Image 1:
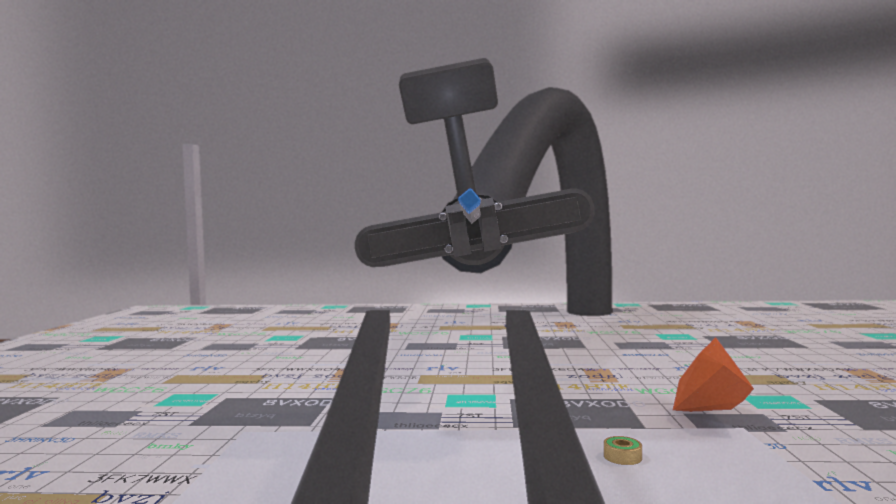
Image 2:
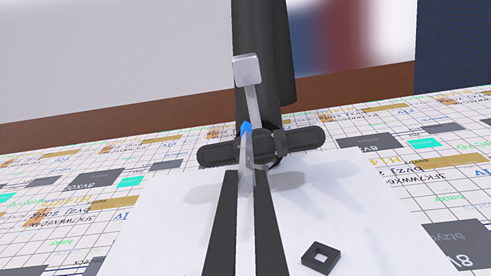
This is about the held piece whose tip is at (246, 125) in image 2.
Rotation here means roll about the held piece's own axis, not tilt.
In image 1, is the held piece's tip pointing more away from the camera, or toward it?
toward

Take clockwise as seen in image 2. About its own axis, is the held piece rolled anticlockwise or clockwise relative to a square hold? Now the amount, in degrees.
clockwise, 30°

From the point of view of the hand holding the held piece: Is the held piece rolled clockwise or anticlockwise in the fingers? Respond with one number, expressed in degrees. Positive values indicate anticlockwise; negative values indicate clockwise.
-30

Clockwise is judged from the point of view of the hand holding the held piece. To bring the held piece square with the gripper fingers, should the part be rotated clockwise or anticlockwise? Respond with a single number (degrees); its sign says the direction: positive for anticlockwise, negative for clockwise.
30

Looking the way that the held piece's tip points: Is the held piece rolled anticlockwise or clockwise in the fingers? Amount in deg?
clockwise, 30°
